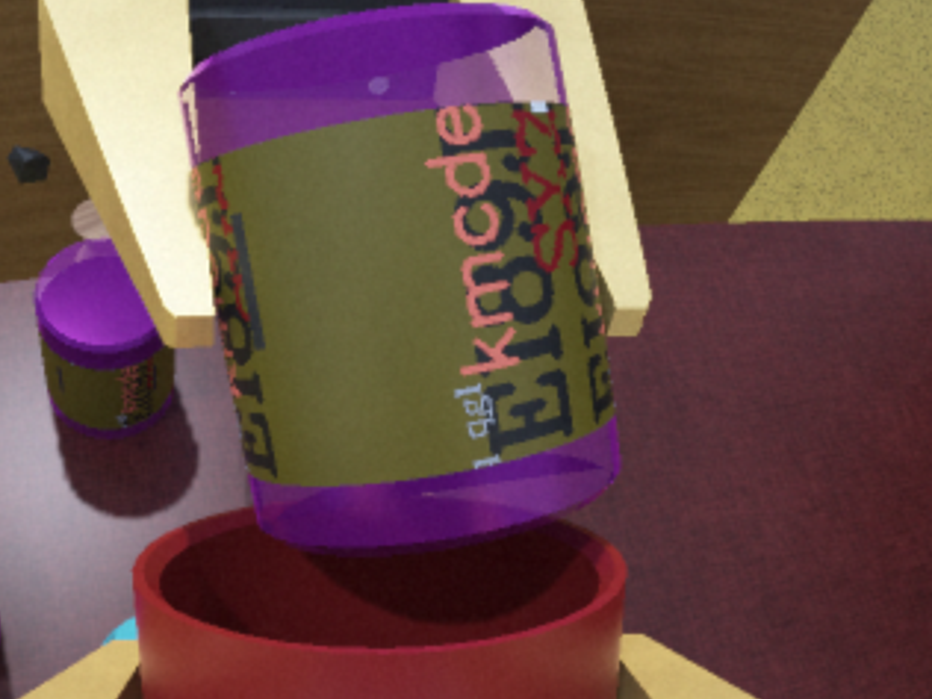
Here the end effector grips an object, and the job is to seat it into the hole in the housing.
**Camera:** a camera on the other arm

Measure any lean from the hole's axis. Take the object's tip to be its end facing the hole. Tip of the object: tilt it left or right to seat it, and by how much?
Left by 9°
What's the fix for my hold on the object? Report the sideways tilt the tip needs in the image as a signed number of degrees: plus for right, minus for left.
-9°
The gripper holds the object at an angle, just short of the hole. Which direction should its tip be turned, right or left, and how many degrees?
Left, 9 degrees
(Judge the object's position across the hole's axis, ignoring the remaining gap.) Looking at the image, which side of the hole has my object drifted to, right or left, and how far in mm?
Right, 9.0 mm
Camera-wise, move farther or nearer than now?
Nearer
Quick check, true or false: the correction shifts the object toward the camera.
True
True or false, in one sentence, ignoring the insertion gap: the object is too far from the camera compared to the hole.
True, it is too far from the camera.
